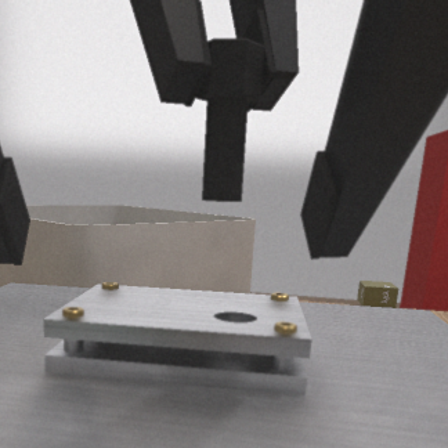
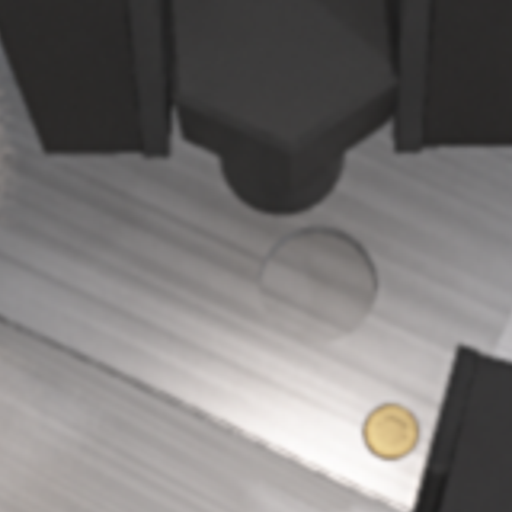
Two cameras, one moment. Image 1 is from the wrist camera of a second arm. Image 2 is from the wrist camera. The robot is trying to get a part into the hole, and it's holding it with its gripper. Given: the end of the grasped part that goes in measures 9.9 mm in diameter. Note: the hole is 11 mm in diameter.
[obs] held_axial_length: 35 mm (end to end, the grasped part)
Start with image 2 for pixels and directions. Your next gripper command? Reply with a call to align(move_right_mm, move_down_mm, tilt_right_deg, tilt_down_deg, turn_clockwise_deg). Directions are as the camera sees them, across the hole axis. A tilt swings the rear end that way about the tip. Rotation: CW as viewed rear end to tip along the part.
align(3.3, 5.9, 0, 0, 0)
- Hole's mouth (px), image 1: (235, 317)
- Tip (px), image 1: (221, 200)
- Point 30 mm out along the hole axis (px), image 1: (244, 194)
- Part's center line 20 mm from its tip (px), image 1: (226, 114)
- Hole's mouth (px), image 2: (317, 284)
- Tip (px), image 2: (281, 153)
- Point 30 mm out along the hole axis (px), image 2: (324, 224)
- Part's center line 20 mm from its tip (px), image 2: (281, 87)
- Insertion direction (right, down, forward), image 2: [0.00, 0.09, 1.00]
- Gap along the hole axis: 28.2 mm
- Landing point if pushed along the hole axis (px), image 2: (282, 220)
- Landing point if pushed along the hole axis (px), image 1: (215, 311)
